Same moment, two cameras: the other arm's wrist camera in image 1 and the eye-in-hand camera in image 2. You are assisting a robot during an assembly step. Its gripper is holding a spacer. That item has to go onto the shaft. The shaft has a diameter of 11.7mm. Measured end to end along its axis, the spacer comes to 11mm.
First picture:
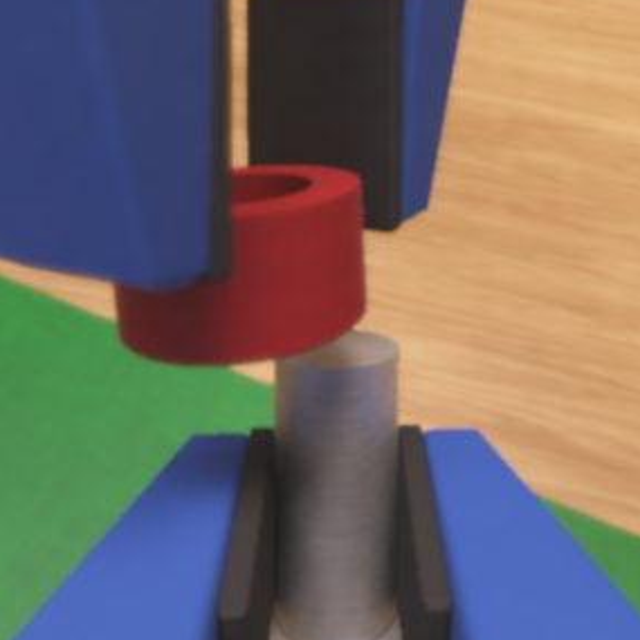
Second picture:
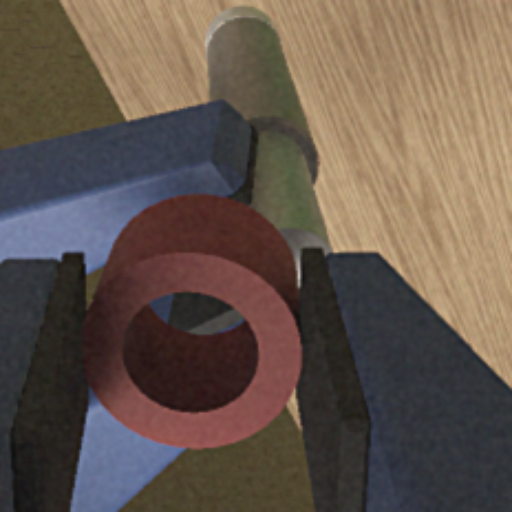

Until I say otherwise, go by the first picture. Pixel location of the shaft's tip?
[336, 347]
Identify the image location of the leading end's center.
[246, 316]
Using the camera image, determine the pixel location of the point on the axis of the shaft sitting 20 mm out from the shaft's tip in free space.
[337, 133]
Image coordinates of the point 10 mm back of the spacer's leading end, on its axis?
[236, 200]
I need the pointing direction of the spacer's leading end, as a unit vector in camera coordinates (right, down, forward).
[0.05, 0.99, 0.16]
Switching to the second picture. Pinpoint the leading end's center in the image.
[201, 281]
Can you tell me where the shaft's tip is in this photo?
[286, 274]
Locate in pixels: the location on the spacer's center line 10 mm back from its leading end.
[191, 345]
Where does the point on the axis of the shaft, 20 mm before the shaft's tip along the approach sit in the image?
[312, 409]
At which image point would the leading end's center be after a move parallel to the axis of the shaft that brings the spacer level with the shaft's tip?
[201, 255]
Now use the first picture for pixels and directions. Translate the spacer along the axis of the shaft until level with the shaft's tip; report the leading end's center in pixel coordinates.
[246, 373]
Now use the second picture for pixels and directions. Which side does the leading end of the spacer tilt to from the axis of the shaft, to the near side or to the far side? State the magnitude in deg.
1.1 degrees to the far side
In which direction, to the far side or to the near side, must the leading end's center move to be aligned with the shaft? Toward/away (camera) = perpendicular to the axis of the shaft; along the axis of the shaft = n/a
far side
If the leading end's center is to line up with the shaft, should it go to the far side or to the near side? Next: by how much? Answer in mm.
3.7 mm to the far side
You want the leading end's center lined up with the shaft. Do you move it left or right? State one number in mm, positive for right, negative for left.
9.3
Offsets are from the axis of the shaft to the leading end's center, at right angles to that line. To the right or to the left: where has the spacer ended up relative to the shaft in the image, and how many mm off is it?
To the left, 9.3 mm
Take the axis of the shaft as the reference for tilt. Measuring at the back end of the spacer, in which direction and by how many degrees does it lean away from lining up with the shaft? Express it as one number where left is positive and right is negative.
+5.9°
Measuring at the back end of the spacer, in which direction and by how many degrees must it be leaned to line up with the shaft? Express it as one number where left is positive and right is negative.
-5.9°
